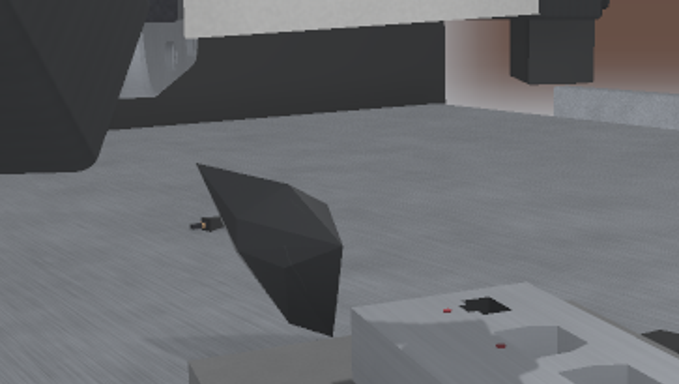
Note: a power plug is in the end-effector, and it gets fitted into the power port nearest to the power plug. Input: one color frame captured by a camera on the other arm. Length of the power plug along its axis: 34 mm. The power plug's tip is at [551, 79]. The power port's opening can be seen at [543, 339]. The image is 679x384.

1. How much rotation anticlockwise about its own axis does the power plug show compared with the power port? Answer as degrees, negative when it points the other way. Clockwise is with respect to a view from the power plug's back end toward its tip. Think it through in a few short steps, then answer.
Across its tip, its midline runs from [518, 80] to [584, 79]
Matched to the power port, that would run from [521, 81] to [581, 78]
So it's rolled about 15° clockwise
Answer: -15
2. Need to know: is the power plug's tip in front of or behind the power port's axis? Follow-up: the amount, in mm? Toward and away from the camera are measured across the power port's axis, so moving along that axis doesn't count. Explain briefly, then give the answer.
Tip at [551, 79], power port at [543, 339]
Gap along the axis ≈ 53.6 mm
Pushed straight in, it lands at [552, 337]
Its miss has a component of 1.4 px away from the viewer
Scale that way ≈ 1.57 px/mm
Offset = 1.4 / 1.57 = 0.9 mm
Answer: behind, 0.9 mm
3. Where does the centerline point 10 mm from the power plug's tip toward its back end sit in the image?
[552, 30]
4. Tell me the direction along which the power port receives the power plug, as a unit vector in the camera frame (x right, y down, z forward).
[0.01, 1.00, 0.10]
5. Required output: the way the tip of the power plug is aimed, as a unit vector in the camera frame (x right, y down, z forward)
[-0.01, 0.99, 0.13]
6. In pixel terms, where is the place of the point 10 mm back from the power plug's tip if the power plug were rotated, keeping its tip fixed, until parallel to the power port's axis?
[551, 30]
